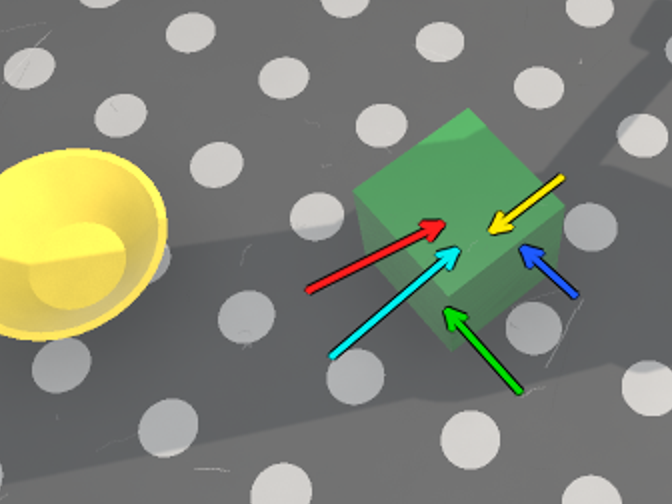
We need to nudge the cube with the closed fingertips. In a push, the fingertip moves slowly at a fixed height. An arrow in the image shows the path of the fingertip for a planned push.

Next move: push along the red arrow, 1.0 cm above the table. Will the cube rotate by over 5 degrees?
Yes.
